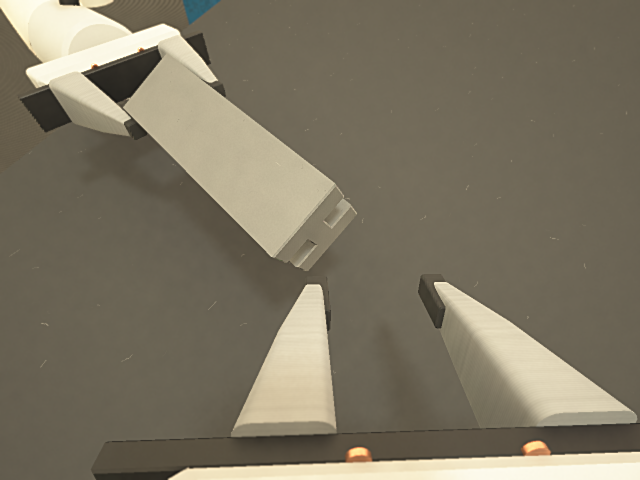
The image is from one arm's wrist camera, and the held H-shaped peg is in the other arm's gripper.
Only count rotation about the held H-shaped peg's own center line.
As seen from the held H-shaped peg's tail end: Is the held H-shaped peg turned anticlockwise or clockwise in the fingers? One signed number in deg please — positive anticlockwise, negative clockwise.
-29.9
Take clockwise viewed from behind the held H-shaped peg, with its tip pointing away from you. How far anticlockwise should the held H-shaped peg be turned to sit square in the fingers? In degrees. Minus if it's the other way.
29.9
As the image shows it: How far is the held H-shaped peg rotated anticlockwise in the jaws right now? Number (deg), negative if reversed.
29.9
